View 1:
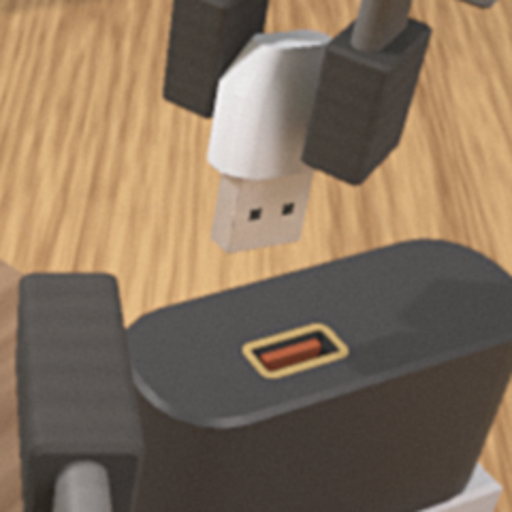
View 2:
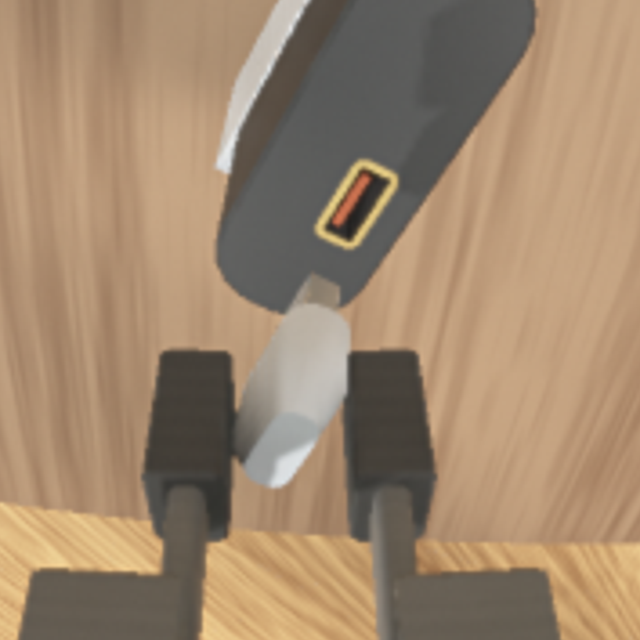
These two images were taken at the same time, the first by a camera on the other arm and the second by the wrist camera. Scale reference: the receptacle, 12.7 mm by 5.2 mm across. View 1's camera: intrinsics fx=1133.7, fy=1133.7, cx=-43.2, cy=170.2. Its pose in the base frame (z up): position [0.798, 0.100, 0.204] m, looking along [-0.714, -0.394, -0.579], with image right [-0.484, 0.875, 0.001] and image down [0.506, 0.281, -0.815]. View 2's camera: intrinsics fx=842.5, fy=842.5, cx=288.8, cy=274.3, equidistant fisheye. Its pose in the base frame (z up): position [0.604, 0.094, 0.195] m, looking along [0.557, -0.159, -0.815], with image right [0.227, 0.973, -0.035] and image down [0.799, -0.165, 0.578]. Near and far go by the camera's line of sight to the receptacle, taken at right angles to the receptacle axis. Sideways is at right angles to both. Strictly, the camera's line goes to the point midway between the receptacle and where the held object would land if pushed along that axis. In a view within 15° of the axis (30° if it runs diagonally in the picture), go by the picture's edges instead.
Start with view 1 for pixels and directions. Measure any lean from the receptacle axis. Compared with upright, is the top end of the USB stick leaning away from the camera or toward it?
away

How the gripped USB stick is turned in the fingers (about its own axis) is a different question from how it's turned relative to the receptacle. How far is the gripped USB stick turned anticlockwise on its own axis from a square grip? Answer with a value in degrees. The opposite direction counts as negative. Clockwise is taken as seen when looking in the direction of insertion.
-27
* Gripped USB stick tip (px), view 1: (254, 240)
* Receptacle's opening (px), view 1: (295, 350)
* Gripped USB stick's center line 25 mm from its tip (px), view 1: (286, 72)
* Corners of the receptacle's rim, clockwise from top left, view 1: (248, 349), (320, 328), (342, 351), (268, 373)
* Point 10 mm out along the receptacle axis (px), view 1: (307, 299)
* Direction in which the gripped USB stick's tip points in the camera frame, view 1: [-0.05, 0.89, 0.45]
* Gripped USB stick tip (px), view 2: (305, 313)
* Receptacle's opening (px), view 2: (356, 205)
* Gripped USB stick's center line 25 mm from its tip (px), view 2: (285, 425)
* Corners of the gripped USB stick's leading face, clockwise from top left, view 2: (311, 271), (341, 286), (299, 352), (270, 338)
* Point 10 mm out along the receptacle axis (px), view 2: (358, 241)
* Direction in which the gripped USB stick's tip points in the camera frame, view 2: [0.10, -0.45, 0.89]
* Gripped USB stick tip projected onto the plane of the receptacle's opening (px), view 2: (307, 233)
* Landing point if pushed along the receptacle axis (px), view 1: (234, 345)

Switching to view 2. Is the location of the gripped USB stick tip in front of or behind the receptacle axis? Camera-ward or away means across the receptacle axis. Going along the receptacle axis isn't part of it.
Behind

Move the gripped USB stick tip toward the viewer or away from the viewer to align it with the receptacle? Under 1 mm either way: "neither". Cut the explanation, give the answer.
Toward
